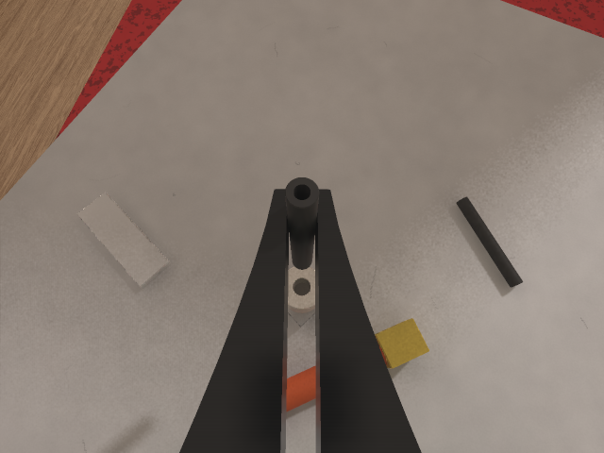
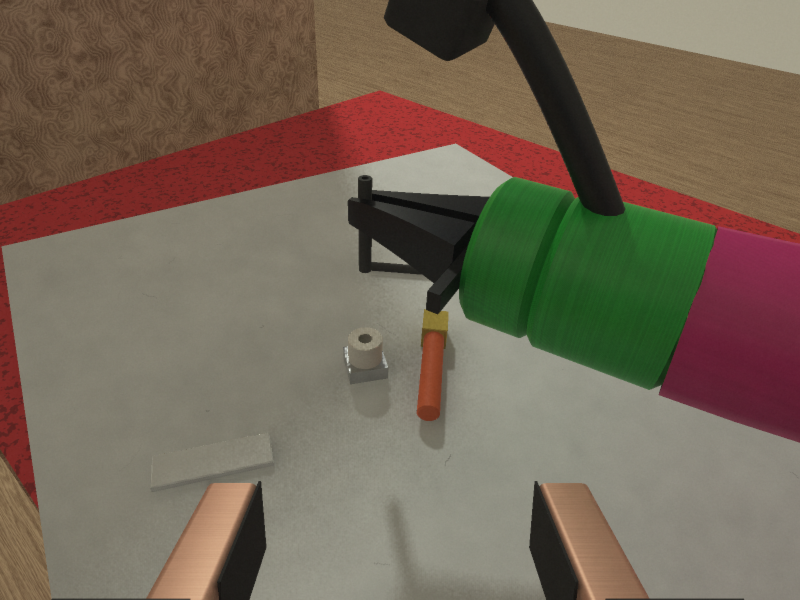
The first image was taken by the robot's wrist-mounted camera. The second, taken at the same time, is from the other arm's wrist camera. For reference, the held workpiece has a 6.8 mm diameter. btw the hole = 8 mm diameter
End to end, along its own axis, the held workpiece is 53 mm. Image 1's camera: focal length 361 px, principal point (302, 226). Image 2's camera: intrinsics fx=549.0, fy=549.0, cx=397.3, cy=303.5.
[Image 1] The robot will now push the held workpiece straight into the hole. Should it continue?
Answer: Yes. It's lined up and straight, so guide it straight in.
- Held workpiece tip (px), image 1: (302, 259)
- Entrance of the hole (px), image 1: (301, 286)
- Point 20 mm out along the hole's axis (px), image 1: (301, 278)
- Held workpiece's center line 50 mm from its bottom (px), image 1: (302, 197)
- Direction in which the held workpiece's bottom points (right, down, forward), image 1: [0.00, 0.34, 0.94]
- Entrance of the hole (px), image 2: (365, 338)
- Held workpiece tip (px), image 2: (365, 269)
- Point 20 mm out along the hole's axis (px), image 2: (365, 311)
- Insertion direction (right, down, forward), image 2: [-0.04, 0.78, 0.62]
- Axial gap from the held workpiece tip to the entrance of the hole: 49.0 mm
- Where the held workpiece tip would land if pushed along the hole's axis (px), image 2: (365, 338)
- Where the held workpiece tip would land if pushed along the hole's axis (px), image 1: (302, 286)
